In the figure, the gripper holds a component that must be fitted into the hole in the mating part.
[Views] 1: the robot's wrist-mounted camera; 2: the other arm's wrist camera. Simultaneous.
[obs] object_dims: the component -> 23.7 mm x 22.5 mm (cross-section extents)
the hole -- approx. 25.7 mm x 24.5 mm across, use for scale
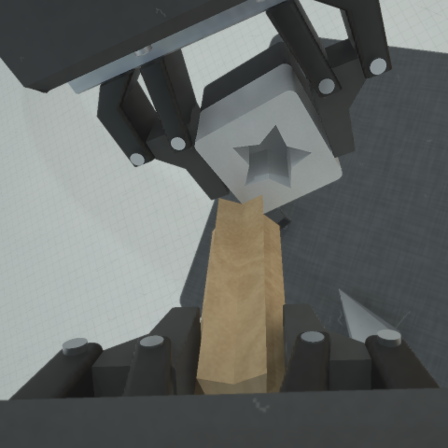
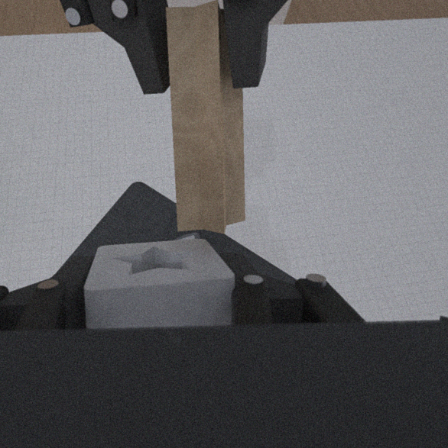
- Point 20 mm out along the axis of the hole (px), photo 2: (154, 190)
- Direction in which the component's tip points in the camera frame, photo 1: [-0.03, -0.60, 0.80]

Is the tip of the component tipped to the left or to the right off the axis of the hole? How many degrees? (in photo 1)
Right, 1°

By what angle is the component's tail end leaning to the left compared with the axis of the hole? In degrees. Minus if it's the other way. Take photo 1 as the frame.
+1

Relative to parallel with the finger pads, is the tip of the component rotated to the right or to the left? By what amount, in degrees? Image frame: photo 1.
0°

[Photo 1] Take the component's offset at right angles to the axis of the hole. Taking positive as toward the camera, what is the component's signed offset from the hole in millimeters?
-20 mm

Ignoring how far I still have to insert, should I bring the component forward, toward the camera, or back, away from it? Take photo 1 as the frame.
I should bring it forward.

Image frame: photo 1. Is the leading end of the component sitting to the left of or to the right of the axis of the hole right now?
Left
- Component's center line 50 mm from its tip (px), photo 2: (202, 66)
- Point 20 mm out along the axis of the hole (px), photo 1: (274, 200)
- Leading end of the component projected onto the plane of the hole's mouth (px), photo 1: (244, 206)

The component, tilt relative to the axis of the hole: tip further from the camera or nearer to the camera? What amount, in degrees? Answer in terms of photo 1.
Further, 5°

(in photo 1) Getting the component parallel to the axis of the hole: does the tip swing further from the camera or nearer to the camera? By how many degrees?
Nearer, 5°
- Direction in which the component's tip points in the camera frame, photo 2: [0.05, 0.99, 0.16]
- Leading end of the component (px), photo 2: (207, 222)
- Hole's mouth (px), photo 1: (271, 160)
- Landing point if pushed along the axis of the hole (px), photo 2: (208, 243)

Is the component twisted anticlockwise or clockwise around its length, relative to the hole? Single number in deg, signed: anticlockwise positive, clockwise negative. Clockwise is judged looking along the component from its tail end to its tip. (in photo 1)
-25

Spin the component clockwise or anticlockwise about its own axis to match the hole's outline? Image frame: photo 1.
Anticlockwise
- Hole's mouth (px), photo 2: (156, 259)
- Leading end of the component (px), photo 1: (244, 220)

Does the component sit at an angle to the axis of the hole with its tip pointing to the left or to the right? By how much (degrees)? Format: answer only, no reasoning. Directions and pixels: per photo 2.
Right, 1°

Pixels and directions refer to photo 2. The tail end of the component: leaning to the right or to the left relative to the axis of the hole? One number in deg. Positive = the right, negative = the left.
-1
